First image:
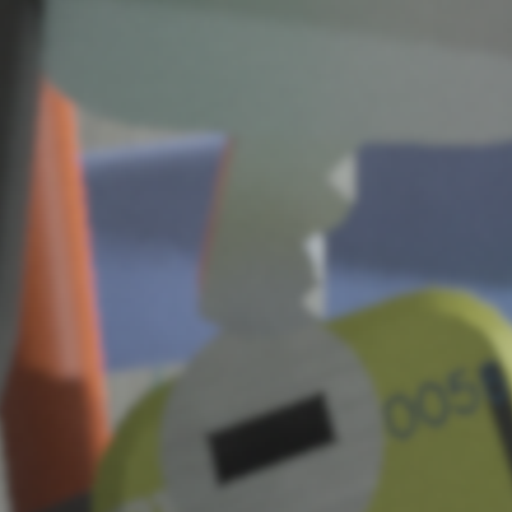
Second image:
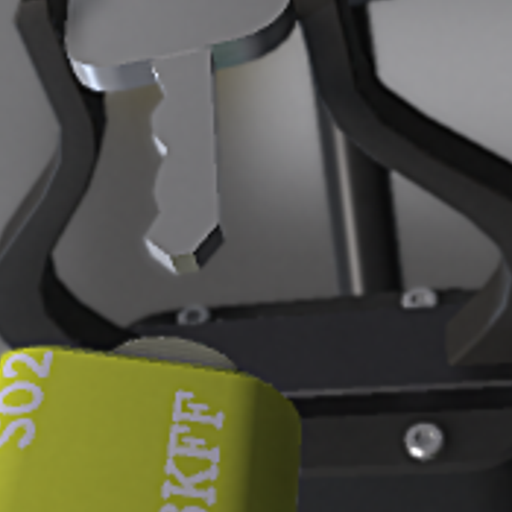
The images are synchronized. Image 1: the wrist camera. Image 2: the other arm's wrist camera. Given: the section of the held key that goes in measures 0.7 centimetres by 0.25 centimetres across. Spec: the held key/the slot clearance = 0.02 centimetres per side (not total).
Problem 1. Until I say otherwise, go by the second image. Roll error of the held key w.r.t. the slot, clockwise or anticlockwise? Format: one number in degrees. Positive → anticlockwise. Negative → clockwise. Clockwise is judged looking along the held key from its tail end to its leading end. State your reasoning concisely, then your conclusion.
Across its leading end, its midline runs from [173, 266] to [196, 261]
Matched to the slot, that would run from [173, 263] to [196, 264]
So it's rolled about 18° clockwise
Answer: -18

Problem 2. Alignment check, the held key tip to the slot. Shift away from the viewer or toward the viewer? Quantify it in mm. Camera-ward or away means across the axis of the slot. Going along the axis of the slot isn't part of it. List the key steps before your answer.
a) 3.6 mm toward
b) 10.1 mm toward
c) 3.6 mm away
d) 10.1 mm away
The second image: leading end at [184, 264], slot at [172, 387]
The first image: leading end at [255, 312], slot at [271, 438]
Let g be the gap along the axis, d the offset away from the second image's camera, and s the offset to the right in the second image
s ≈ -0.5 mm
In the second image it looks 10.8 mm out along the axis: 0.8 g - 0.6 d = 10.8
In the first image it looks 6.0 mm out along the axis: 0.23 g - 0.94 d - 0.25 s = 6.0
Solving: g = 10.8 mm, d = -3.6 mm
Answer: c

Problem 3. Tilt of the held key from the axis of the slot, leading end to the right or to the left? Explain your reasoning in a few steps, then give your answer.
Leading end at [184, 264]
30 mm back along its center line: [180, 53]
If it were straight, that would be at [215, 56]
The difference has a component of 35.3 px to the left
At about 9.47 px/mm, that's 35.3 / 9.47 = 3.7 mm
Its tail end leans asin(3.7 / 30) = 7° that way, so its leading end points to the right
Answer: right

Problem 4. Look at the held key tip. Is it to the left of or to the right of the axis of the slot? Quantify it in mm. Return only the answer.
left, 0.5 mm

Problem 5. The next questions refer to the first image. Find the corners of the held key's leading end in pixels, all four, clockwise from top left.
[238, 287], [274, 289], [273, 338], [236, 337]

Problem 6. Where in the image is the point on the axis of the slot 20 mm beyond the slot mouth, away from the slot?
[265, 332]

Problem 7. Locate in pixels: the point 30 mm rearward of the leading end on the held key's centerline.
[318, 81]

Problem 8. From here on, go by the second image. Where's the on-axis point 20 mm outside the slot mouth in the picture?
[196, 219]

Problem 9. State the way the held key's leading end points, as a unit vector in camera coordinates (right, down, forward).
[-0.04, 0.66, -0.75]

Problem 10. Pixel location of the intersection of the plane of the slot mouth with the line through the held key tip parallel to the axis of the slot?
[170, 360]

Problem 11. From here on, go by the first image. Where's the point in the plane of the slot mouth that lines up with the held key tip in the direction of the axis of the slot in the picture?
[260, 370]

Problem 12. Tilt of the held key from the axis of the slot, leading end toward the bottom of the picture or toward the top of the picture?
down

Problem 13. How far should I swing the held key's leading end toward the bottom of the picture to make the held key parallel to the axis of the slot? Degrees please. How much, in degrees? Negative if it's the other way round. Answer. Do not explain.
-2
